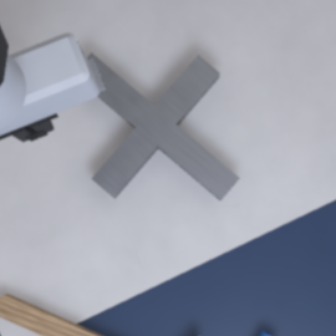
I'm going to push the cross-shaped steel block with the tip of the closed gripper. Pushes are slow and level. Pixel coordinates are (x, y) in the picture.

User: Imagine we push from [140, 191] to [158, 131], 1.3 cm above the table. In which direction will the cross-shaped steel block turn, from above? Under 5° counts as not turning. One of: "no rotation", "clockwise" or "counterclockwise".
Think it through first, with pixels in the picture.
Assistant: In the picture, it goes mostly up.
The center of mass is at [156, 127].
The push's line passes through the center of mass.
Pushing up, through the center of mass, slides it with almost no turn.
Answer: no rotation
